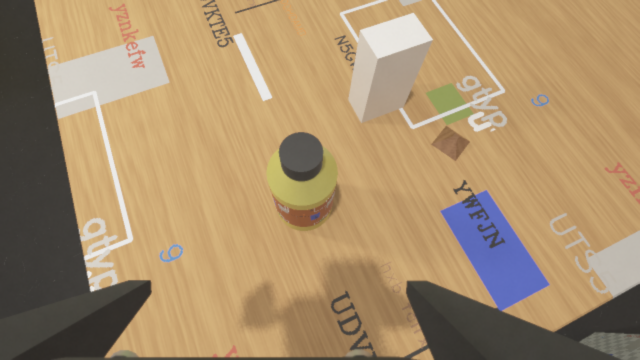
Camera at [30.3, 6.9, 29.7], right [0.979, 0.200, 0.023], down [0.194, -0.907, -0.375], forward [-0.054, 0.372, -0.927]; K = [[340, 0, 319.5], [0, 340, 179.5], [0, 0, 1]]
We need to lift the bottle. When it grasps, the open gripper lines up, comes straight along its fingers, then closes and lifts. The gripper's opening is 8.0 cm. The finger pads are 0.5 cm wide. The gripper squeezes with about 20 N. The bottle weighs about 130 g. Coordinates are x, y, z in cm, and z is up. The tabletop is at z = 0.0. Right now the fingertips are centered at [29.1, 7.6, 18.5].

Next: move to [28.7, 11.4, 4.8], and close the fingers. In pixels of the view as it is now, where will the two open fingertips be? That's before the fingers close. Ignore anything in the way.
[249, 247] and [358, 247]

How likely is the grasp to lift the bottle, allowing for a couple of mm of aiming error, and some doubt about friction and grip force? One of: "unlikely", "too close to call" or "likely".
unlikely
